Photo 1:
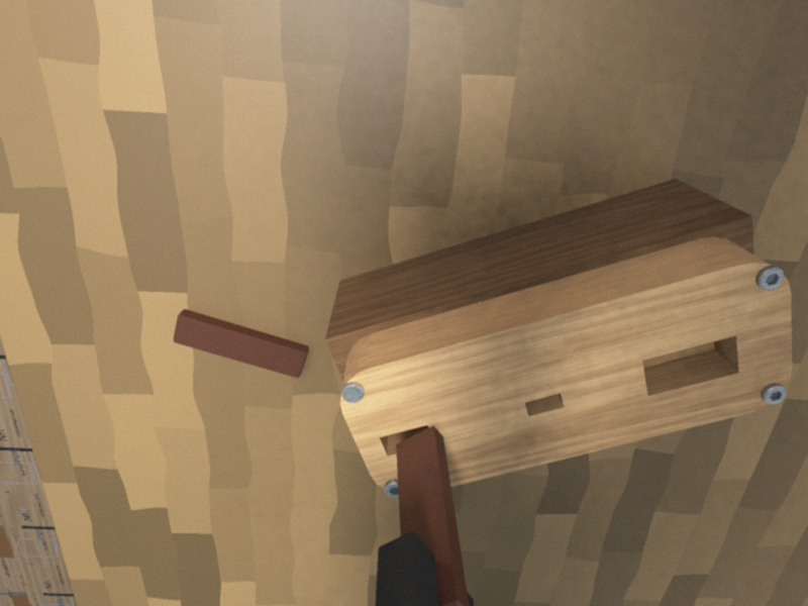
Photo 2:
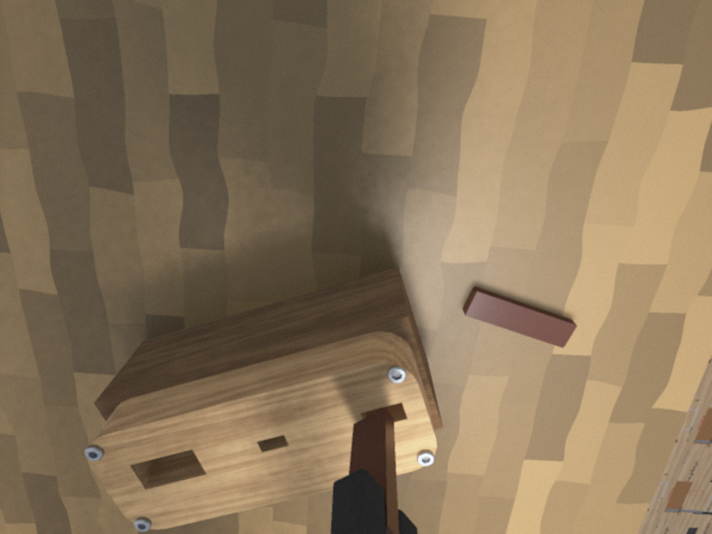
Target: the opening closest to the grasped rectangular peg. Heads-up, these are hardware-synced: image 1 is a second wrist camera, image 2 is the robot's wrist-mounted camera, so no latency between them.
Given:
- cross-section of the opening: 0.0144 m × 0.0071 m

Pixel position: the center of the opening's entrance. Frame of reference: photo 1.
(407, 440)

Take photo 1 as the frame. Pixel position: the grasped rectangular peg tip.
(419, 438)

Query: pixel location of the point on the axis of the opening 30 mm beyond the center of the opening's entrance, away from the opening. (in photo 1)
(408, 523)

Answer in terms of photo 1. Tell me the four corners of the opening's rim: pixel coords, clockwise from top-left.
(379, 437), (427, 424), (434, 443), (387, 456)

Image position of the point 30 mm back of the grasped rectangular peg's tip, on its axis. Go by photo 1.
(428, 530)

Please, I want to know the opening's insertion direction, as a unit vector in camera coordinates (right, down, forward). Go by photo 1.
[-0.01, -0.43, 0.90]

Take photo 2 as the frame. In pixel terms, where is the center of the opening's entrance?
(384, 416)

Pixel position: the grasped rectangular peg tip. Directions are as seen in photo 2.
(373, 419)

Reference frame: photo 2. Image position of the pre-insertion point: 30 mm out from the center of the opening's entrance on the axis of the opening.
(388, 488)

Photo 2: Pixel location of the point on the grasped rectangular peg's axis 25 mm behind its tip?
(372, 470)

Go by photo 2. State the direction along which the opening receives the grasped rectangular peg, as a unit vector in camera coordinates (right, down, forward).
[0.01, -0.38, 0.92]

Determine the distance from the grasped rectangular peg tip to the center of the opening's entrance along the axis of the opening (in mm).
1 mm

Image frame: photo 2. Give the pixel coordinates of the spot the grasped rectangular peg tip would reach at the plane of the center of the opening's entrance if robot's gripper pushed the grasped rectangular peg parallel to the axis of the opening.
(373, 418)

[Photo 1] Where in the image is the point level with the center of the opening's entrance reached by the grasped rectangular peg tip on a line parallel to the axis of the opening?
(419, 437)

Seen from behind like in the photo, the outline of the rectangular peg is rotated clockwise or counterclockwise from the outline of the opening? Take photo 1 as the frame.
counterclockwise

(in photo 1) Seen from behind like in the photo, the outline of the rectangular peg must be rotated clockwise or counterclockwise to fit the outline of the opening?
clockwise

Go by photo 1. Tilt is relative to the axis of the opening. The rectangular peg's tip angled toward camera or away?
toward

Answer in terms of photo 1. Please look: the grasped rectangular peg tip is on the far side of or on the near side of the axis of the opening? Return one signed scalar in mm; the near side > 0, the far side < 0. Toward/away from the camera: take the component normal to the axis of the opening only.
1

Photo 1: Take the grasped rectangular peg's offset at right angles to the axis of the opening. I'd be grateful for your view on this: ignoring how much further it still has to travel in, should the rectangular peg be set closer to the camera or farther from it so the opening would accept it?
farther

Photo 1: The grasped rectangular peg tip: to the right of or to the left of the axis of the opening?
right

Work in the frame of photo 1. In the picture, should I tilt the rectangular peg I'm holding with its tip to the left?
No

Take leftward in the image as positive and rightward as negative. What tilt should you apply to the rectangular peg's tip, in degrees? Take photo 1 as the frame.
-2°

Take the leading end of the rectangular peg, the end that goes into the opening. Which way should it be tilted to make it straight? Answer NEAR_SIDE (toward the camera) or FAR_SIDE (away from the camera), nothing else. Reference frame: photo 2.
NEAR_SIDE

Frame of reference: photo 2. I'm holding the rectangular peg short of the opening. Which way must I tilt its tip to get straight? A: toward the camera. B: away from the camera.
A
